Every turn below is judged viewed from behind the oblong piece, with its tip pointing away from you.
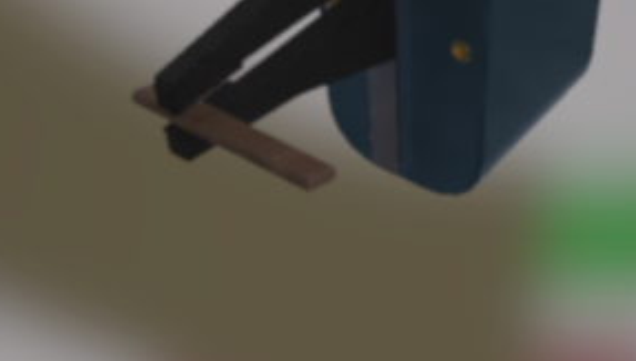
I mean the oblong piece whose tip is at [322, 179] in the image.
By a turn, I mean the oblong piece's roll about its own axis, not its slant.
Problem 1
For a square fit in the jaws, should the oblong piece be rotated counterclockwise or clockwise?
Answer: Clockwise

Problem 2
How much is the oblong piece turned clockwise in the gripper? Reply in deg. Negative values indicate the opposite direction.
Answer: -20
